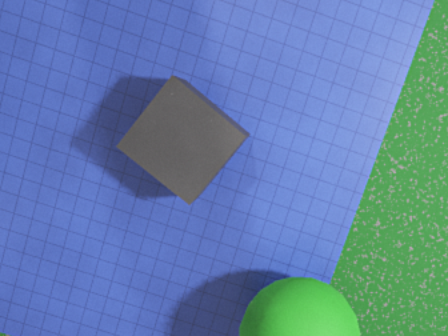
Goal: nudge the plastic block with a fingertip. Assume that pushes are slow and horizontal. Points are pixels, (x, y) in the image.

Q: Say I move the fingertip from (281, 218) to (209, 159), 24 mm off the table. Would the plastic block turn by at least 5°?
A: No.
